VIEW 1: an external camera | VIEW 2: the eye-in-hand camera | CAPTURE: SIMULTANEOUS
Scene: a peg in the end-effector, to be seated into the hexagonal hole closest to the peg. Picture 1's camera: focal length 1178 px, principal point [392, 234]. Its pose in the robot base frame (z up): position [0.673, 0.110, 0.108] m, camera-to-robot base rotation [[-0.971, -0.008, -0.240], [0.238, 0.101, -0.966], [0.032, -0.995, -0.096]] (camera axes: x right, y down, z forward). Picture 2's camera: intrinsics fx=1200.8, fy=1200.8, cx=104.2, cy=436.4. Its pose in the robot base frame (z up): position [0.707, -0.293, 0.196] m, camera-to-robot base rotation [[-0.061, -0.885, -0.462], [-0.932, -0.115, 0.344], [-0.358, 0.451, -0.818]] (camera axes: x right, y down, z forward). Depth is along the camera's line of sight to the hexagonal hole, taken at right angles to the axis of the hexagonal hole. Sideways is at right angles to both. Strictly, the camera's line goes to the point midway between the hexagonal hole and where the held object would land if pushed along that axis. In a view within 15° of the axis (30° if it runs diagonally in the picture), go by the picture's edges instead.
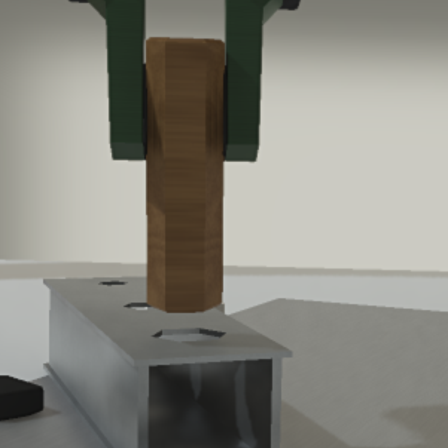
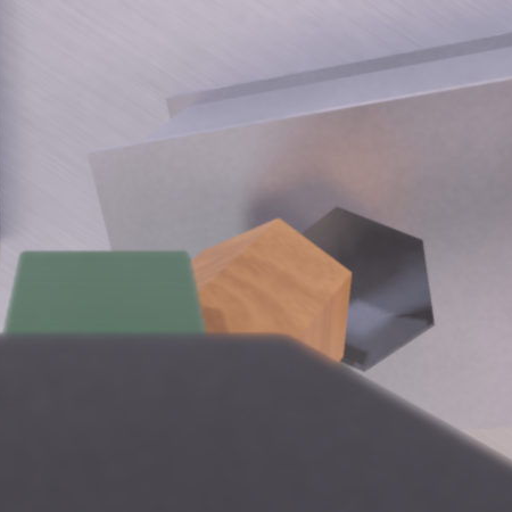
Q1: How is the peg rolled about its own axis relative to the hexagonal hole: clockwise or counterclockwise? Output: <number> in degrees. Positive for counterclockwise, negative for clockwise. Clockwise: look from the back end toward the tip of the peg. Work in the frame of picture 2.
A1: -14

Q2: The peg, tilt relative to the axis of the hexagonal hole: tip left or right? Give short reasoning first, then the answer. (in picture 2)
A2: Tip at [275, 300]
10 mm back along its center line: [251, 326]
If it were straight, that would be at [256, 328]
The difference has a component of 5.3 px left
At about 7.87 px/mm, that's 5.3 / 7.87 = 0.7 mm
Its back end leans asin(0.7 / 10) = 4° that way, so its tip points right
Answer: Right
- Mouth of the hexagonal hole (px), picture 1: [189, 334]
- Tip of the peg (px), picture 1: [184, 306]
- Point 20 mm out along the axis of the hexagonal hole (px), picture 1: [190, 272]
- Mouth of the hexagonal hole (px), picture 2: [351, 291]
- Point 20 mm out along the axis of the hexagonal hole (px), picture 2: [320, 347]
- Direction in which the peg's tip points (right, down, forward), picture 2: [0.42, -0.43, 0.80]
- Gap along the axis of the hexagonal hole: 10.6 mm
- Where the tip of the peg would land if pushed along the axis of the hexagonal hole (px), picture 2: [293, 273]
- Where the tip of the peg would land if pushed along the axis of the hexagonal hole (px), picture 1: [184, 339]

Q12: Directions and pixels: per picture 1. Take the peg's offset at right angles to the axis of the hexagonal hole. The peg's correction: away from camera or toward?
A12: Away from the camera.

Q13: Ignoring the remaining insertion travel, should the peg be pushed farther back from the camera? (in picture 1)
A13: Yes.
